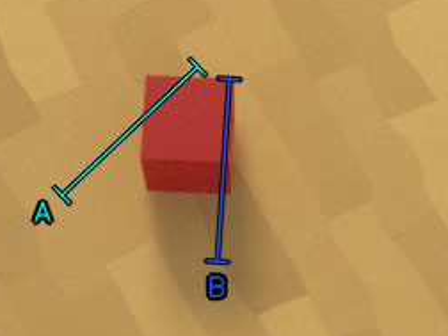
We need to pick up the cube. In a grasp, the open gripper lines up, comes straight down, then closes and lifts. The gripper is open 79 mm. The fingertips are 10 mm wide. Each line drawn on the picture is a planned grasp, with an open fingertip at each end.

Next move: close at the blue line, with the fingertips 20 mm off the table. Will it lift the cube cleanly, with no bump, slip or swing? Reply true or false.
true
